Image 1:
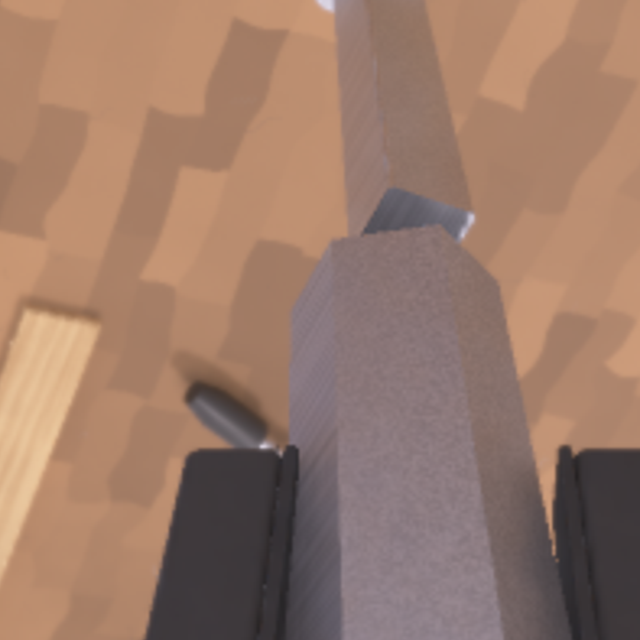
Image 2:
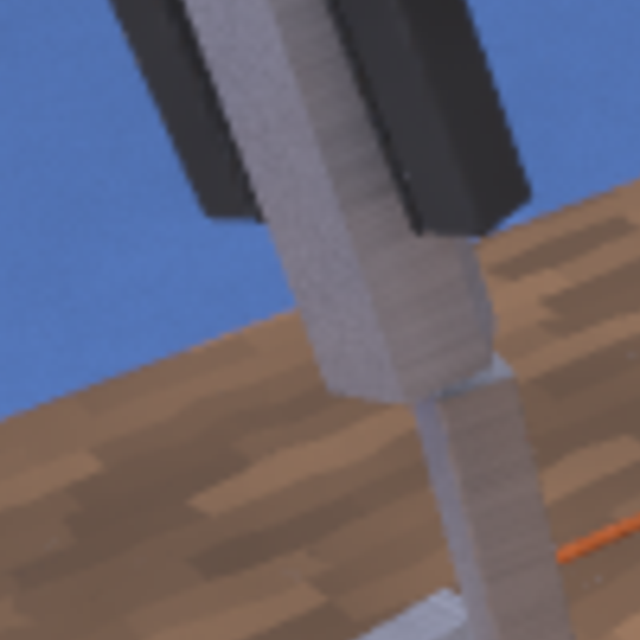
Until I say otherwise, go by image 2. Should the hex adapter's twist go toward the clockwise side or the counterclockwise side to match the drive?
clockwise

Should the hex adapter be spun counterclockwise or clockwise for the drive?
Clockwise

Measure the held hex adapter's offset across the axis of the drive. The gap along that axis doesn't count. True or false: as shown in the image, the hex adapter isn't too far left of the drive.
False

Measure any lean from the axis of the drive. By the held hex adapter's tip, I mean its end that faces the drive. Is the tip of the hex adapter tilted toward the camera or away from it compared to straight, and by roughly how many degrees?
Away from the camera, 3°

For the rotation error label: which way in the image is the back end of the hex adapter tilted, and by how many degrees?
Left, 4°

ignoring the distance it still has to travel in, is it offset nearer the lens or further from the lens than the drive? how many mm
nearer the lens, 1.3 mm

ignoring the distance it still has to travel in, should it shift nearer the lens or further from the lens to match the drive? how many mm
further from the lens, 1.3 mm
